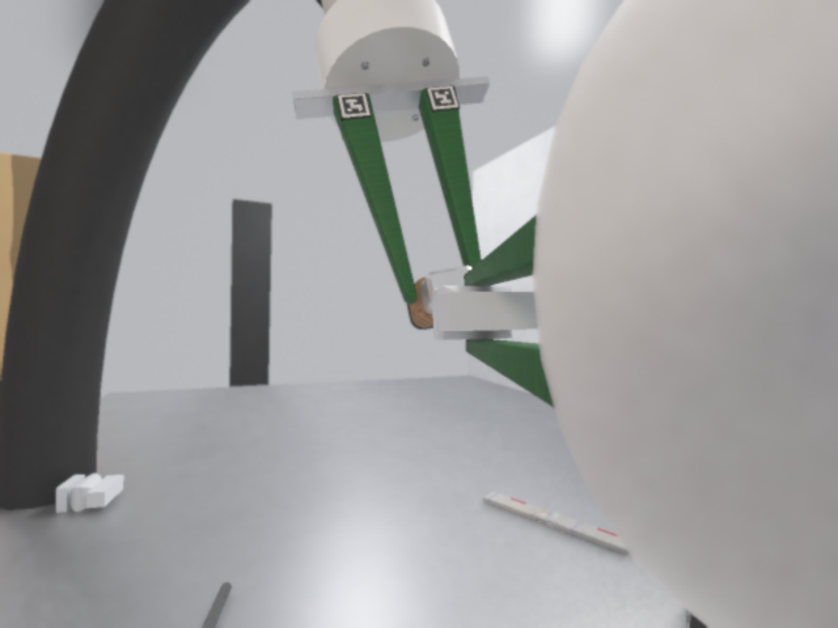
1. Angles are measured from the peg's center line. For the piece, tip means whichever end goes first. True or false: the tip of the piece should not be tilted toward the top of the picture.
True

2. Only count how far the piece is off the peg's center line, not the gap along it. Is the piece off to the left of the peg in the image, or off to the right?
It's off to the right.

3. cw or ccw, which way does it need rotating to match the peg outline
ccw

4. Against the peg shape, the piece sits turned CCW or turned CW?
CW

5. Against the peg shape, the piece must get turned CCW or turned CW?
CCW

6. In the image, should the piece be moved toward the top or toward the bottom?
Top

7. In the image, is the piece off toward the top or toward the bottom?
Bottom

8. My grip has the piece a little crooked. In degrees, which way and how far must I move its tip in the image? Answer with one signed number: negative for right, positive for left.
-2.4°
